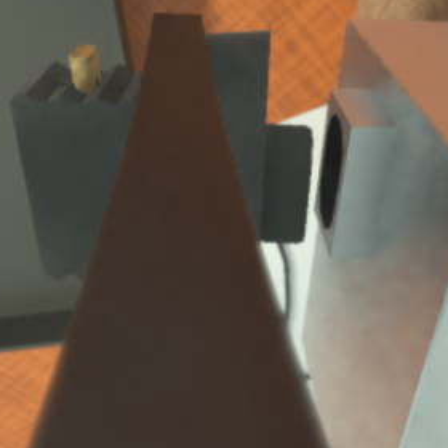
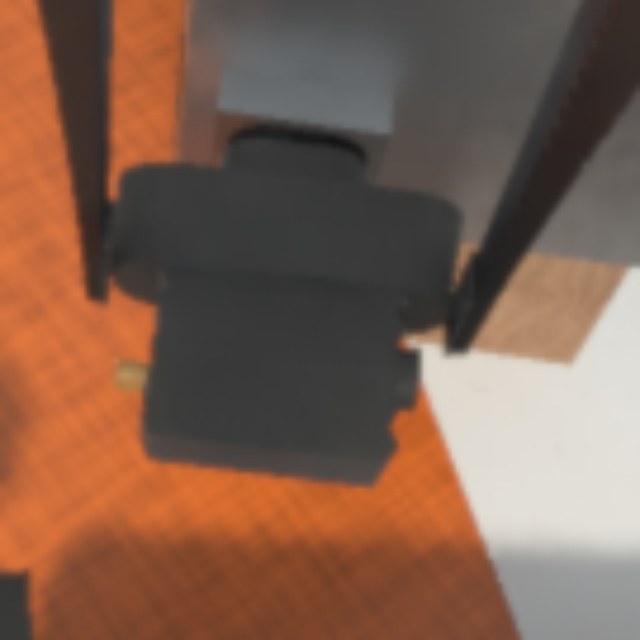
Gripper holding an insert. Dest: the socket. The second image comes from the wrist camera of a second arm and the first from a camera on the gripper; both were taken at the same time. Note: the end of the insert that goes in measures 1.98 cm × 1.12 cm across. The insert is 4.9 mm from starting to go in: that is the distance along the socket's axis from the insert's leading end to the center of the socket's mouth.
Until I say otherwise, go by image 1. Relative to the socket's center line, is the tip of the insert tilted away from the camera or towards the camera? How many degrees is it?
8 degrees towards
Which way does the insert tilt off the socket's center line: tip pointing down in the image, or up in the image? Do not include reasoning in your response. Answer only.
Down
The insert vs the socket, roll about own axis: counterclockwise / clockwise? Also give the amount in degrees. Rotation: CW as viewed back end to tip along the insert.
0 degrees
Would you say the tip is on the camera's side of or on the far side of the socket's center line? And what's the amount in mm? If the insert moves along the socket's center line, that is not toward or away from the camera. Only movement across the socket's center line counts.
5 mm to the camera's side
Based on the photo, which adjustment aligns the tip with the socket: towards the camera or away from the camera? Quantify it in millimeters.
5 mm away
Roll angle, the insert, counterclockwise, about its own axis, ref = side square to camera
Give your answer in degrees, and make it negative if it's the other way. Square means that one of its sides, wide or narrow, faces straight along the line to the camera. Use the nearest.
-30
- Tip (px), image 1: (307, 186)
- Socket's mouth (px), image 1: (330, 173)
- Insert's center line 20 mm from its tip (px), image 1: (180, 180)
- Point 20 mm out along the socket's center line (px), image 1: (209, 173)
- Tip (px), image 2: (293, 159)
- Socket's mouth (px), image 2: (297, 153)
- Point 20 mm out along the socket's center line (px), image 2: (282, 276)
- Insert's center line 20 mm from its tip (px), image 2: (280, 297)
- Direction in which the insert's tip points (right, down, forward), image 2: [0.12, -0.90, 0.41]
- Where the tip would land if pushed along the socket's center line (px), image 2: (297, 130)
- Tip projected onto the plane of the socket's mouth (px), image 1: (337, 186)
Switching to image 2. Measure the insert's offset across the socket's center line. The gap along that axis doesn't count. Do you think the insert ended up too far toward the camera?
Yes
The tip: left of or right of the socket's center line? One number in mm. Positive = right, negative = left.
0
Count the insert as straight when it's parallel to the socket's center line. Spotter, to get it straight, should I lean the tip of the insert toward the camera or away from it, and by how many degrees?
Away from the camera, 8°
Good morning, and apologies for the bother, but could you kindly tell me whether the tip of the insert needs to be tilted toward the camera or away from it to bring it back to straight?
Away
